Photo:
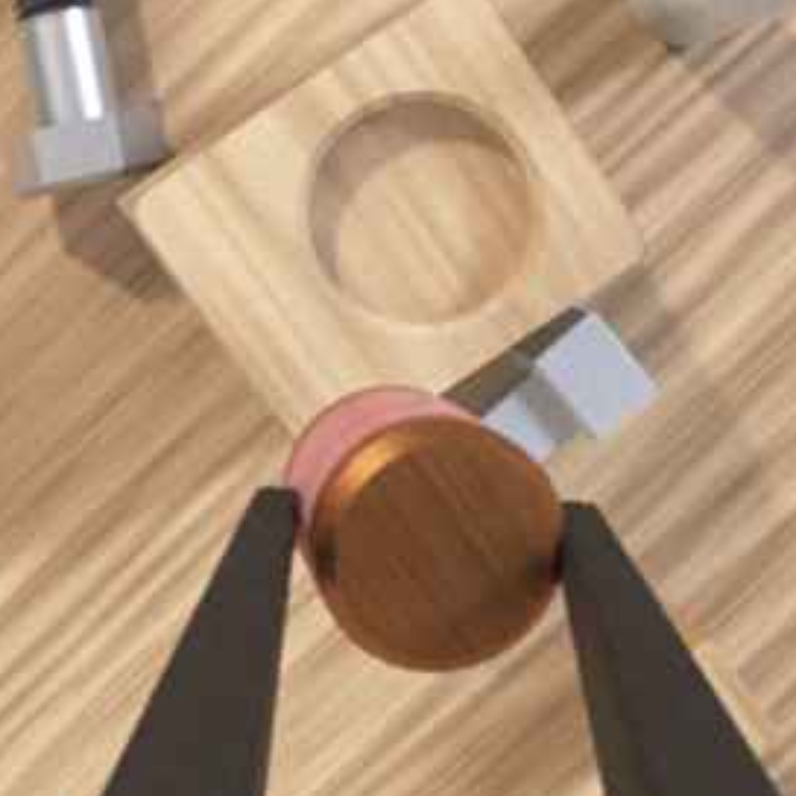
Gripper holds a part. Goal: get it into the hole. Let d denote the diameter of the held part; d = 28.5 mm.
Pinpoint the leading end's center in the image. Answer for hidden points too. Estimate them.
(386, 489)

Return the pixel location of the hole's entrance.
(422, 214)

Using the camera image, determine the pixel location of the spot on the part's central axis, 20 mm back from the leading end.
(415, 520)

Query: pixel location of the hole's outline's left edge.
(307, 215)

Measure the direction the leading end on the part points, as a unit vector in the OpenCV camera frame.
[-0.17, -0.25, 0.95]

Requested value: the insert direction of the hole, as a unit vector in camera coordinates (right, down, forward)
[-0.08, -0.32, 0.95]

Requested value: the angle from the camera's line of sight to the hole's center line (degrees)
6.8

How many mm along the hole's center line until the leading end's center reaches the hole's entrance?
Hard to tell when looking along the axis: probably 28 to 50 mm. A side view would help.

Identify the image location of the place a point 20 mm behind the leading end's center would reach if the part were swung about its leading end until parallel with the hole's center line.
(399, 532)

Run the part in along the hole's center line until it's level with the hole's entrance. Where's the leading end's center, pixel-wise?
(370, 433)

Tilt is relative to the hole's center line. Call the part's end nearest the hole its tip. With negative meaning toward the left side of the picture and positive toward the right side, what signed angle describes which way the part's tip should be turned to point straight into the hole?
+5.7°

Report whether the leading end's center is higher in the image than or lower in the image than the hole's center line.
lower

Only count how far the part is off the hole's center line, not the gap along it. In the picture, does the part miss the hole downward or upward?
It misses downward in the picture.

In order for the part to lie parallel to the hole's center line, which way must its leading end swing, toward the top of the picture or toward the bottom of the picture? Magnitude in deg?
3.9° up

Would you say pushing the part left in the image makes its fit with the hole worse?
Yes

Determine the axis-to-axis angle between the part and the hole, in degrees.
6.9

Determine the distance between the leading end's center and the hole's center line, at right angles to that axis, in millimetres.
35.5
